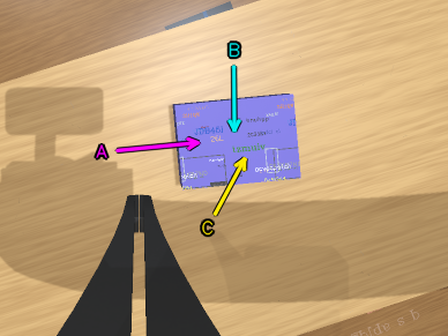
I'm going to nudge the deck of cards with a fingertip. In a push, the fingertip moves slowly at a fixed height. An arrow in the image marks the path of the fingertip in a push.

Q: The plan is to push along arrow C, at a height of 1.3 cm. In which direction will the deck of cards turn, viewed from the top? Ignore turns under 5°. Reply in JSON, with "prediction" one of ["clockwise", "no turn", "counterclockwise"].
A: {"prediction": "counterclockwise"}

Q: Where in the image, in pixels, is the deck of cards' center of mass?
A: (234, 140)

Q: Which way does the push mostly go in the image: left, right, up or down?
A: up

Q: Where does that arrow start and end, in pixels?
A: From (215, 213) to (244, 159)
